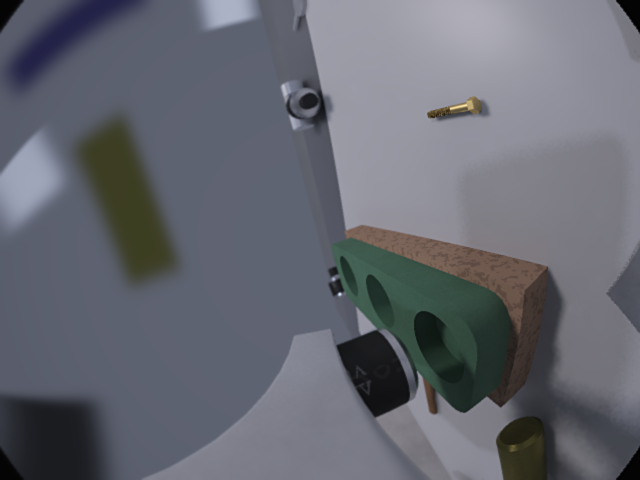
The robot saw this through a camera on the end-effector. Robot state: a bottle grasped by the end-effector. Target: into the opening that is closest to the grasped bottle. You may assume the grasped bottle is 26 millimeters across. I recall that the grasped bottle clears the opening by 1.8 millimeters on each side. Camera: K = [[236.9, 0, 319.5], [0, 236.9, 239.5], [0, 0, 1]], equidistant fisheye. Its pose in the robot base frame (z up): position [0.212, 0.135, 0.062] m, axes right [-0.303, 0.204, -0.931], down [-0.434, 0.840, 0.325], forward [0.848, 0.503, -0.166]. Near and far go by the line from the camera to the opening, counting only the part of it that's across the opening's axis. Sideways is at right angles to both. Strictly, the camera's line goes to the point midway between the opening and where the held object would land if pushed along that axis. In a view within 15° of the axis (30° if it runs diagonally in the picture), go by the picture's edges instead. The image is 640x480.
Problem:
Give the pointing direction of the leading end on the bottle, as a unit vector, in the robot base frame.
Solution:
[-0.01, 0.05, -1.00]
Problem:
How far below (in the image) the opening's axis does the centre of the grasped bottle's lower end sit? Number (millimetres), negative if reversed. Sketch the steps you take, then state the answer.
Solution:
Leading end at [400, 362], opening at [436, 348]
Gap along the axis ≈ 15.0 mm
Pushed straight in, it lands at [437, 340]
Its miss has a component of 6.0 px up in the image
Scale that way ≈ 2.78 px/mm
Offset = 6.0 / 2.78 = 2.2 mm
Answer: -2.2
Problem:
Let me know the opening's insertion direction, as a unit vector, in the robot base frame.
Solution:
[0.00, 0.00, -1.00]
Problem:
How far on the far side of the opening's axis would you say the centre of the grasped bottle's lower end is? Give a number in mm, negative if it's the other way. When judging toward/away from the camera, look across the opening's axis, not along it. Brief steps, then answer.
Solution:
Leading end at [400, 362], opening at [436, 348]
Gap along the axis ≈ 15.0 mm
Pushed straight in, it lands at [437, 340]
Its miss has a component of 5.0 px toward the camera
Scale that way ≈ 1.25 px/mm
Offset = 5.0 / 1.25 = 4.0 mm
Answer: -4.0
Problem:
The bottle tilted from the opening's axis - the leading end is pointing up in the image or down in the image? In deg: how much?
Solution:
2° down
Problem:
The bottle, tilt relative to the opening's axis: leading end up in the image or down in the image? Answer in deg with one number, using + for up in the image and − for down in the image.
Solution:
-2
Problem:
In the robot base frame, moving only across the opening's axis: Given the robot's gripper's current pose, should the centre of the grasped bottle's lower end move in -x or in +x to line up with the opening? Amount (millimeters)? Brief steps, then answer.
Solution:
Move down in the image ≈ 2.1 mm, along [-0.92, 0.39, 0.00]
Move away from the camera ≈ 4.0 mm, along [0.39, 0.92, 0.00]
x: 2.1 × -0.92 + 4.0 × 0.39 = -0.4 mm
Answer: 0.4 mm -x
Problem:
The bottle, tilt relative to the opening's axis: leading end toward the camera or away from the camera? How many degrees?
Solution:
2° away
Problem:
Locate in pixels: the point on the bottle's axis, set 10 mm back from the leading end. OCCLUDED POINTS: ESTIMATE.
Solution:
[371, 375]
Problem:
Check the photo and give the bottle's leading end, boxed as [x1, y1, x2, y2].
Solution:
[384, 331, 418, 391]
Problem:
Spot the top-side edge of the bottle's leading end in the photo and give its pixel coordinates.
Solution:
[385, 332]
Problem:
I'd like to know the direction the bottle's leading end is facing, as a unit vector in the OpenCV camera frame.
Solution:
[0.94, -0.28, 0.18]
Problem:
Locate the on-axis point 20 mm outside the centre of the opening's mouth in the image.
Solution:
[386, 376]
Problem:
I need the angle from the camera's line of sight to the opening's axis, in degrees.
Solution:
65
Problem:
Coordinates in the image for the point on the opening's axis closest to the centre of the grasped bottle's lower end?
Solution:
[400, 369]
